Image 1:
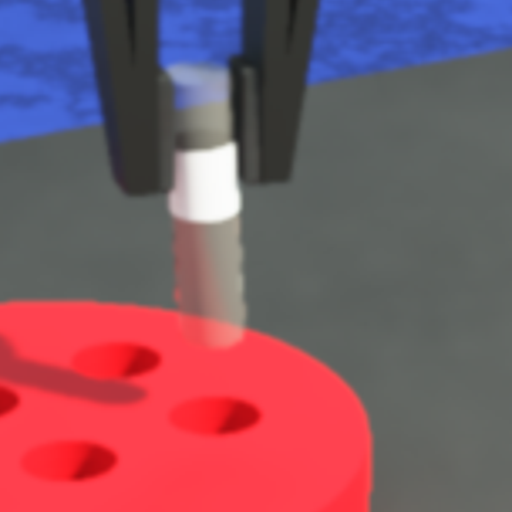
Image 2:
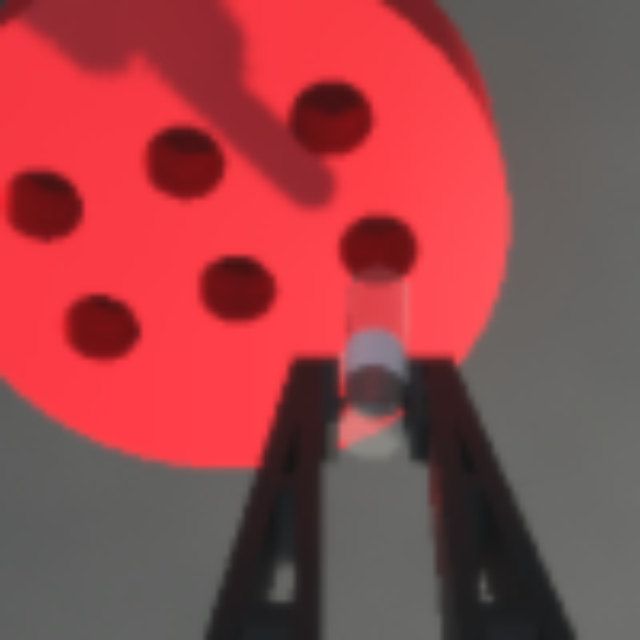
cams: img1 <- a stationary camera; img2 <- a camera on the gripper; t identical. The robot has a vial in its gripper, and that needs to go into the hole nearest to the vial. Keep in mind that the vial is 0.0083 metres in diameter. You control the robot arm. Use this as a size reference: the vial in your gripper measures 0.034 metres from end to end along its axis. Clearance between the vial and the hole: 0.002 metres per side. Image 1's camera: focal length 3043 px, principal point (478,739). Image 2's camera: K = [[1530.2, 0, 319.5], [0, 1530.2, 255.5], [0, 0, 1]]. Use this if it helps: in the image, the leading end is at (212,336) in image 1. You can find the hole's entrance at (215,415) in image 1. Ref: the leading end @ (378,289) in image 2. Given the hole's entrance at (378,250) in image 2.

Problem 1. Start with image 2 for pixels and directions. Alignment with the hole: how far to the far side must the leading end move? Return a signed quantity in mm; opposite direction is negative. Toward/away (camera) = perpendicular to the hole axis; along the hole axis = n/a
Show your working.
Image 2: leading end at (378,289), hole at (378,250)
Image 1: leading end at (212,336), hole at (215,415)
Let g be the gap along the axis, d the offset away from image 2's camera, and s the offset to the right in image 2
s ≈ -0.2 mm
In image 2 it looks 5.6 mm out along the axis: 0.49 g + 0.87 d = 5.6
In image 1 it looks 9.9 mm out along the axis: 0.91 g - 0.39 d + 0.14 s = 9.9
Solving: g = 11.0 mm, d = 0.2 mm
Answer: -0.2
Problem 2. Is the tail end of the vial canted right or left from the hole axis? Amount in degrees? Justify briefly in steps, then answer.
Leading end at (378,289)
30 mm back along its center line: (372,411)
If it were straight, that would be at (382,411)
The difference has a component of 9.7 px left
At about 7.98 px/mm, that's 9.7 / 7.98 = 1.2 mm
Its tail end leans asin(1.2 / 30) = 2° that way, so its leading end points right
Answer: 2° left
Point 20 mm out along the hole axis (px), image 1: (211,268)
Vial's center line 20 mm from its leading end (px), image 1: (203,186)
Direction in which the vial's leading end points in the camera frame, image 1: [0.02, 0.86, 0.52]
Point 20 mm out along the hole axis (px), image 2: (380,320)
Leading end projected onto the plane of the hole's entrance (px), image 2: (377,251)
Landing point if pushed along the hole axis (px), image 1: (214,416)
